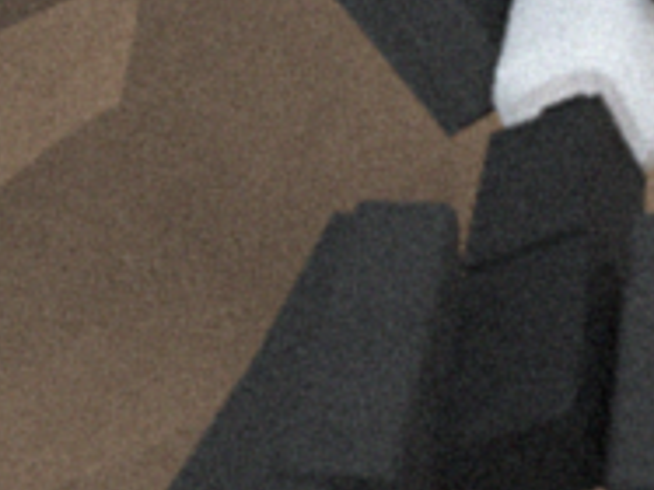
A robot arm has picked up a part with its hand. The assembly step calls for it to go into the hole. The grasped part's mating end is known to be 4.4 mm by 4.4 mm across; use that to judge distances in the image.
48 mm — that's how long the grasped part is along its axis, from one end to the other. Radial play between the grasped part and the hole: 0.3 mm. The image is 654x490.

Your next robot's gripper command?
It's lined up and straight, so slide it straight in.

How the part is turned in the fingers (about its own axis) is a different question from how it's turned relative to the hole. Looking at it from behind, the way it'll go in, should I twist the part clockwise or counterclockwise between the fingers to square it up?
clockwise

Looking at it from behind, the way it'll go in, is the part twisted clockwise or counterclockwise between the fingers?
counterclockwise

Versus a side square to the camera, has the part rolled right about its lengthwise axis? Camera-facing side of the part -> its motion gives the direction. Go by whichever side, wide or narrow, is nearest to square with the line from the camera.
No

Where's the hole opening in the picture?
[573, 121]

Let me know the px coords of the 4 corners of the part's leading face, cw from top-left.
[542, 111], [584, 95], [604, 132], [563, 148]

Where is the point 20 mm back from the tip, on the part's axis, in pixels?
[555, 245]

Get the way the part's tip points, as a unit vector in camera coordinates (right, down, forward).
[0.01, -0.62, 0.78]

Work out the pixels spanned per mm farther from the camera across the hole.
9.1

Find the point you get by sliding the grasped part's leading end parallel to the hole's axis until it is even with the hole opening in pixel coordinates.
[573, 121]

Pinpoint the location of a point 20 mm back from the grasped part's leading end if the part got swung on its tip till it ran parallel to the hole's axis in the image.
[555, 245]
